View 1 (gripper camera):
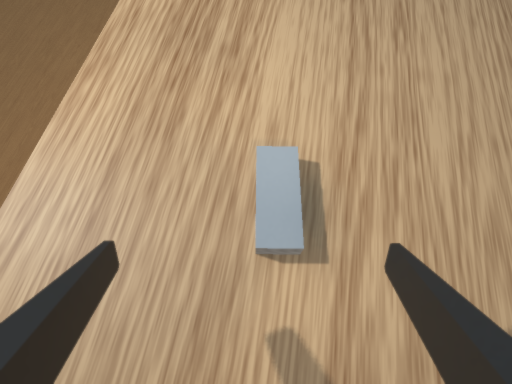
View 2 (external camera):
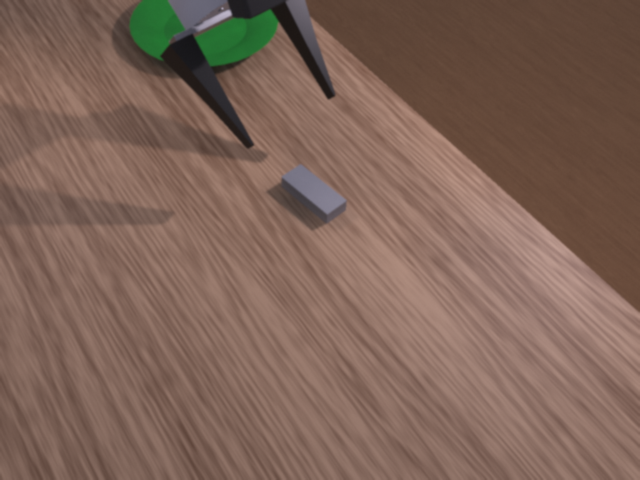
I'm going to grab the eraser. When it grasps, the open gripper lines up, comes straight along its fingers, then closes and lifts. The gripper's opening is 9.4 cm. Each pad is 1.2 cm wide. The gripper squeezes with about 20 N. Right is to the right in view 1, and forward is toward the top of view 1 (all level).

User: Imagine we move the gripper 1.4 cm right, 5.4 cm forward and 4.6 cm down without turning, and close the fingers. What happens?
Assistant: It's held firmly, and lifts cleanly.

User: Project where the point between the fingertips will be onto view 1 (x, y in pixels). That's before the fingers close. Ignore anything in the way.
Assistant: (276, 176)
